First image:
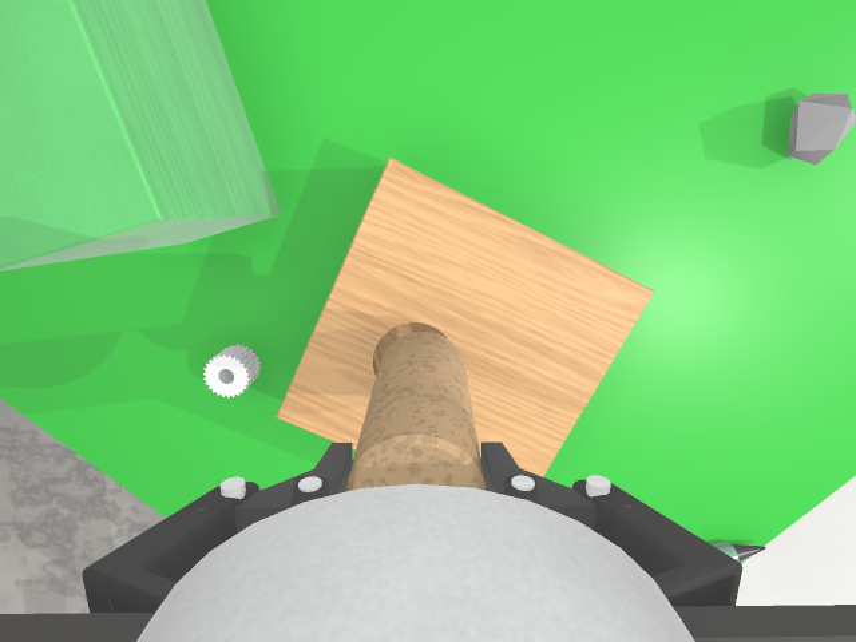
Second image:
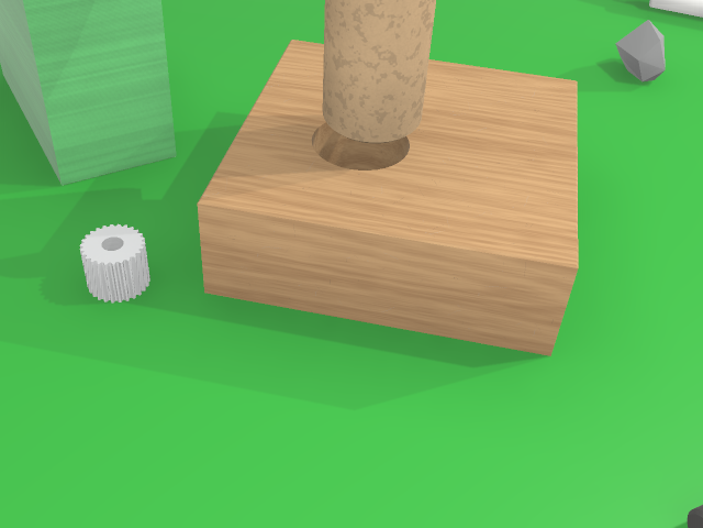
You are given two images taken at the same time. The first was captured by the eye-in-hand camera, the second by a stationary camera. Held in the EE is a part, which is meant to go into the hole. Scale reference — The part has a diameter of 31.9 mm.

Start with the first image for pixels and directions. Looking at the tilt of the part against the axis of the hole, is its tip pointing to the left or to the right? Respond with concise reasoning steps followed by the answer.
Tip at (422, 370)
50 mm back along its center line: (418, 445)
If it were straight, that would be at (424, 433)
The difference has a component of 5.8 px to the left
At about 3.72 px/mm, that's 5.8 / 3.72 = 1.6 mm
Its back end leans asin(1.6 / 50) = 2° that way, so its tip points to the right
Answer: right
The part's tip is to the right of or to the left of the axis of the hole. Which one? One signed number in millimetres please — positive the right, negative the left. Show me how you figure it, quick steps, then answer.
Tip at (422, 370), hole at (414, 362)
Gap along the axis ≈ 9.7 mm
Pushed straight in, it lands at (422, 362)
Its miss has a component of 7.9 px to the right
Scale that way ≈ 2.56 px/mm
Offset = 7.9 / 2.56 = 3.1 mm
Answer: 3.1
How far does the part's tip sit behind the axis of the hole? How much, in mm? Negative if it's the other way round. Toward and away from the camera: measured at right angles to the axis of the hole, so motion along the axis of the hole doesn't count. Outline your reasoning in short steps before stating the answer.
The first image: tip at (422, 370), hole at (414, 362)
The second image: tip at (371, 115), hole at (360, 142)
Let g be the gap along the axis, d the offset away from the first image's camera, and s the offset to the right in the first image
s ≈ 3.1 mm
In the first image it looks 3.0 mm out along the axis: 0.32 g + 0.95 d - 0.03 s = 3.0
In the second image it looks 8.6 mm out along the axis: 0.84 g - 0.52 d + 0.16 s = 8.6
Solving: g = 9.7 mm, d = 0.0 mm
Answer: 0.0
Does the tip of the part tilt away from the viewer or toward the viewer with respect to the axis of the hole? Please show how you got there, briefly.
If it were straight, the part would be seen about 19° from end-on
It's seen about 24° from end-on
Its back end leans 24 - 19 = 5° away from the viewer, so its tip points toward the viewer
Answer: toward
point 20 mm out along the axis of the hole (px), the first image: (413, 380)
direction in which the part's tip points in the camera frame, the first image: [0.01, -0.32, 0.95]
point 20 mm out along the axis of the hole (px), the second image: (364, 87)
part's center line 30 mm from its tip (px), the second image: (378, 32)
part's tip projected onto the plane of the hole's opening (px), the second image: (369, 141)
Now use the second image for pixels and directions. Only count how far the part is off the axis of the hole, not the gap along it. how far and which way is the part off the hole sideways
3.0 mm right
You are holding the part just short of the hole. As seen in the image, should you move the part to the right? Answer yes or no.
No
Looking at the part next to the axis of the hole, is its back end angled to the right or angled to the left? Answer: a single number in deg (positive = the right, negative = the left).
0
